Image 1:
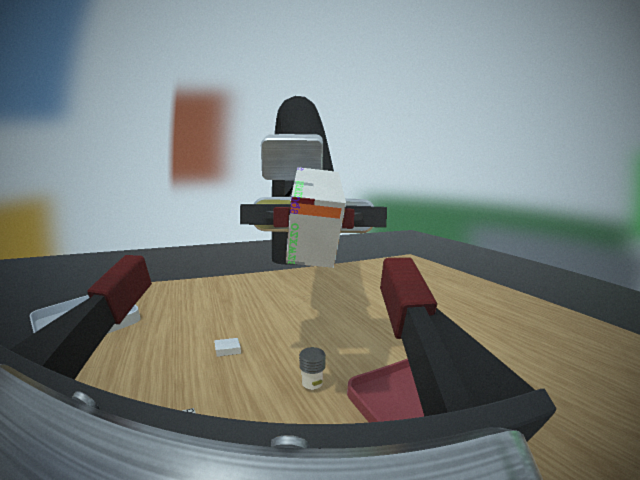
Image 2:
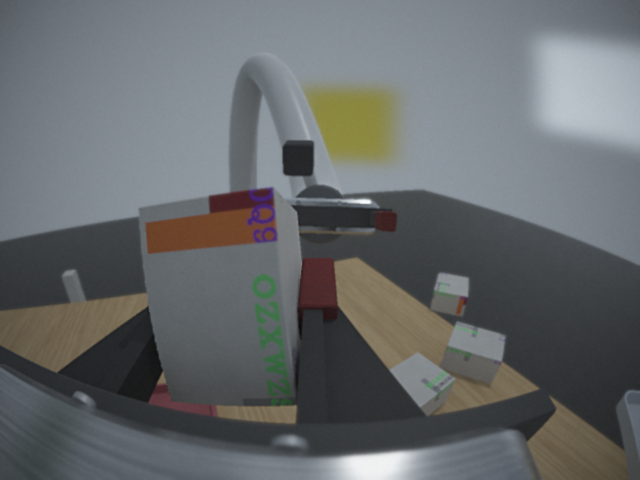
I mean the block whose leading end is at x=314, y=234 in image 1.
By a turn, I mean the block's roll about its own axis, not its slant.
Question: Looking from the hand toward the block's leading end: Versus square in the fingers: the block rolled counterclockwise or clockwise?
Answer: counterclockwise
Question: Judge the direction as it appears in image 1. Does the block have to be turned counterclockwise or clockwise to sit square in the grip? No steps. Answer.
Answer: counterclockwise
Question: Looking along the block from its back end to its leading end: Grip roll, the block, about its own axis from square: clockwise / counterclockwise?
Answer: counterclockwise
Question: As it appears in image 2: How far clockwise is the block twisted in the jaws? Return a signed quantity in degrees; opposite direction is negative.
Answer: -6
